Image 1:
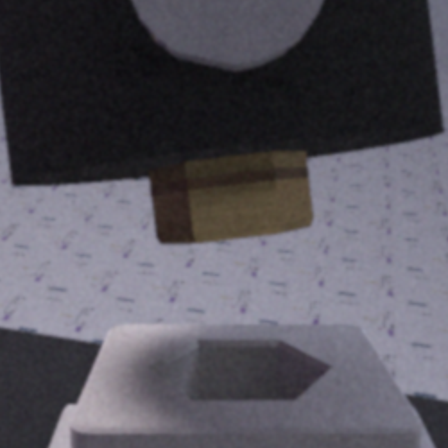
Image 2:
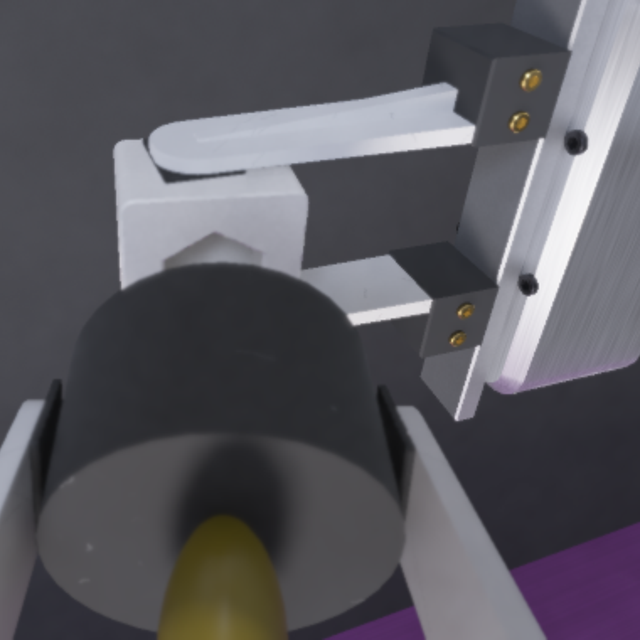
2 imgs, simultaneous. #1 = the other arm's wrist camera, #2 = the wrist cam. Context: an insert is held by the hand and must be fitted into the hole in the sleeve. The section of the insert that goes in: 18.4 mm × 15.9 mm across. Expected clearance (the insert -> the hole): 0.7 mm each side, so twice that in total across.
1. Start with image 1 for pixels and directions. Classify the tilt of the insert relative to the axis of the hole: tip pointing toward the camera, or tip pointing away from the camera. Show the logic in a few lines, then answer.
If it were straight, the insert would be seen about 79° from end-on
It's seen about 87° from end-on
Its rear end leans 87 - 79 = 8° away from the camera, so its tip points toward the camera
So: toward

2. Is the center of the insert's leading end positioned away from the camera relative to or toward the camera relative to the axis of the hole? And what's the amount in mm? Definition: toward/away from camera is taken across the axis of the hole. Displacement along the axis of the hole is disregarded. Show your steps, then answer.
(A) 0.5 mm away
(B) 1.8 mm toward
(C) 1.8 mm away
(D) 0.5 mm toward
Image 1: tip at [235, 235], hole at [240, 366]
Image 2: tip at [217, 342], hole at [213, 282]
Let g be the gap along the axis, d the offset away from image 1's camera, and s the offset to the right in image 1
s ≈ -0.6 mm
In image 1 it looks 14.8 mm out along the axis: 0.93 g + 0.37 d = 14.8
In image 2 it looks -1.9 mm across the axis (right is positive): -0.96 d + 0.28 s = -1.9
Solving: g = 15.2 mm, d = 1.8 mm
So: C

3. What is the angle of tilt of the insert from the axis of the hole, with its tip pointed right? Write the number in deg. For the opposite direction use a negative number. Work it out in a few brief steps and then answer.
Tip at [235, 235]
10 mm back along its center line: [225, 149]
If it were straight, that would be at [236, 149]
The difference has a component of 10.9 px left
At about 8.73 px/mm, that's 10.9 / 8.73 = 1.2 mm
Its rear end leans asin(1.2 / 10) = 7° that way, so its tip points right
So: 7

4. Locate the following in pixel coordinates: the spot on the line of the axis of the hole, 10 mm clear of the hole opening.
[241, 283]

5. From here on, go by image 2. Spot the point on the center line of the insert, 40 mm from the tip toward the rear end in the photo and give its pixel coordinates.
[220, 606]

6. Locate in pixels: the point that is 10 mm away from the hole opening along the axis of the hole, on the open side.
[223, 318]

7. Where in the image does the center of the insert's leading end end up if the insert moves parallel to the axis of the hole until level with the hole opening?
[203, 285]

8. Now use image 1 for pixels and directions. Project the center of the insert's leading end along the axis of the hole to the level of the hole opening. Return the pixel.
[235, 360]

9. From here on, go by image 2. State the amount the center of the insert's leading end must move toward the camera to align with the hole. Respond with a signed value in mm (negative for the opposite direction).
0.1
